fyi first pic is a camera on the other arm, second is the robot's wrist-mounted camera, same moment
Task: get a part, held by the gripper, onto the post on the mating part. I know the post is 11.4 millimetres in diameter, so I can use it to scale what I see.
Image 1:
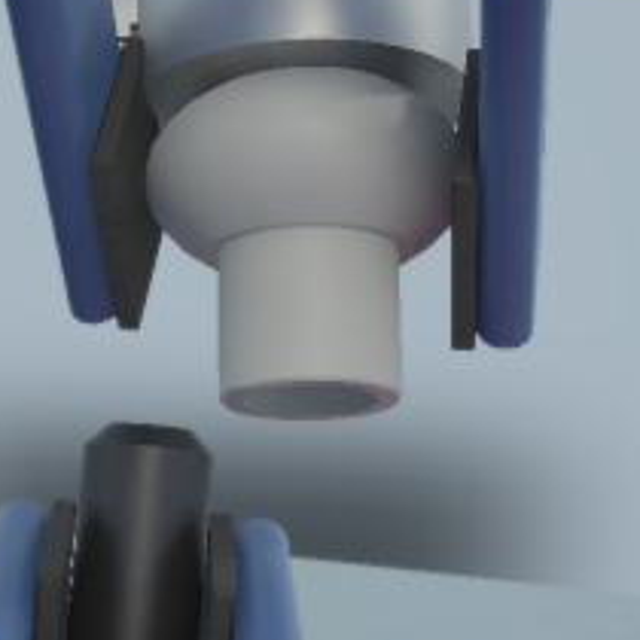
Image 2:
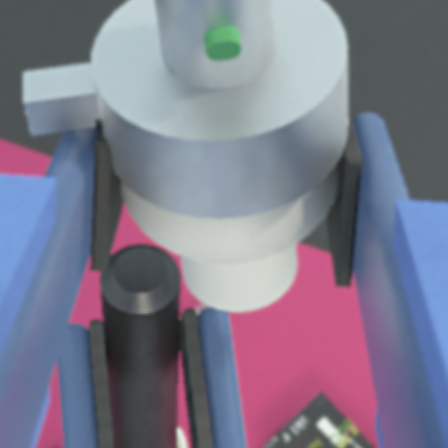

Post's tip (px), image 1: (150, 427)
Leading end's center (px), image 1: (310, 401)
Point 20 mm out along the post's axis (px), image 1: (170, 201)
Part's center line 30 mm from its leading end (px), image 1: (303, 73)
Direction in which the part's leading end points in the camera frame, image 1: [0.00, 0.97, -0.26]
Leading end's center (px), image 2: (239, 266)
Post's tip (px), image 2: (140, 270)
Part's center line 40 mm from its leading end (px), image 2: (218, 45)
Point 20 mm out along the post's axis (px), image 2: (138, 185)
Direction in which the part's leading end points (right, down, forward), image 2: [0.07, 0.76, 0.64]
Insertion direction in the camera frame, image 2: [-0.04, 0.68, 0.73]
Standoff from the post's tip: 3.2 mm
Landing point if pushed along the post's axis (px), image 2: (238, 278)
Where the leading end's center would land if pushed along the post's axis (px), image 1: (307, 438)
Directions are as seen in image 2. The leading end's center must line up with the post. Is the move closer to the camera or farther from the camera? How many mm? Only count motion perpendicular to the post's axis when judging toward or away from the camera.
Farther, 0.9 mm
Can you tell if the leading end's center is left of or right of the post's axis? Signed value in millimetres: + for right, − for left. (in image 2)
13.7
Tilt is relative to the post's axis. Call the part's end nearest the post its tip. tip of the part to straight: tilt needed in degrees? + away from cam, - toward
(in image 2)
+7°
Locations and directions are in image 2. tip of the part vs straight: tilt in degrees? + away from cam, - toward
-7°
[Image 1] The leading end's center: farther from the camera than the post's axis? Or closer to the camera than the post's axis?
Closer
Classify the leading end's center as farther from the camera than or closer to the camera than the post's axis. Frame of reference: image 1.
Closer
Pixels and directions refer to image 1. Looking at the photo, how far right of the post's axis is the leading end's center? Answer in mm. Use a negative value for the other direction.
13.5
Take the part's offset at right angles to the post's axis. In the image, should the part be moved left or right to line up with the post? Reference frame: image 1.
Left
